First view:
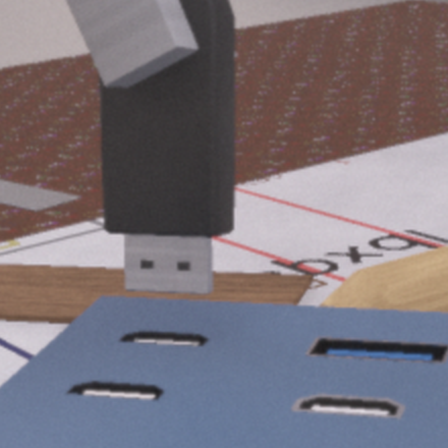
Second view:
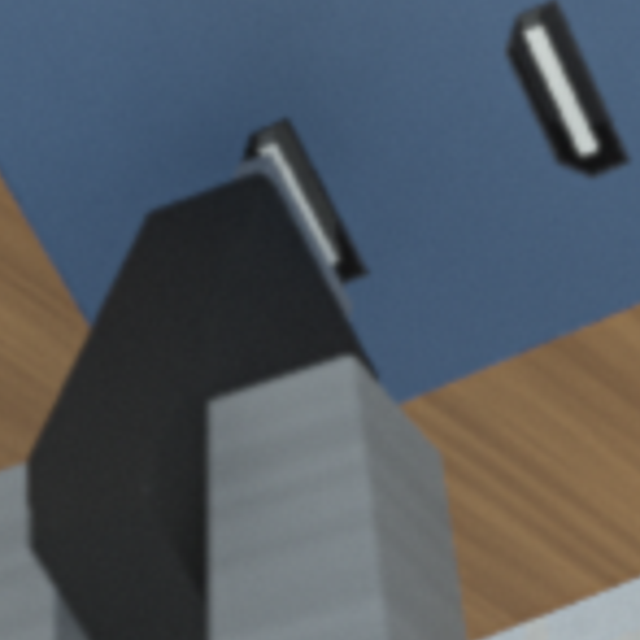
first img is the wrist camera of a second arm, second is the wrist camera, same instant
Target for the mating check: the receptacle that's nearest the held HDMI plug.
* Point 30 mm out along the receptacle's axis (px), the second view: (301, 391)
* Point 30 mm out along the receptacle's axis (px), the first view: (148, 149)
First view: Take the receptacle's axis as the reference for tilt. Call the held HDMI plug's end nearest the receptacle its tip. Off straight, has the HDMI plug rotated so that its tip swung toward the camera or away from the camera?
Toward the camera
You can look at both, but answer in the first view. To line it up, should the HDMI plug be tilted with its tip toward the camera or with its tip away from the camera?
Tilt it 11° with its tip away from the camera.
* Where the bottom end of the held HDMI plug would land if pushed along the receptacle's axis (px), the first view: (174, 337)
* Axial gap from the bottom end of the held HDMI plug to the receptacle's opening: 8 mm
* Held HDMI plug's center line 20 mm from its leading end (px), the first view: (168, 160)
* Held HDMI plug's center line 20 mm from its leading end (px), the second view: (233, 380)
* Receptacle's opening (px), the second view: (298, 210)
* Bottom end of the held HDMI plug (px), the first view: (170, 291)
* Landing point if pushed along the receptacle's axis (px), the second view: (286, 196)
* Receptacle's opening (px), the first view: (165, 338)
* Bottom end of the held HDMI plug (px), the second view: (286, 238)
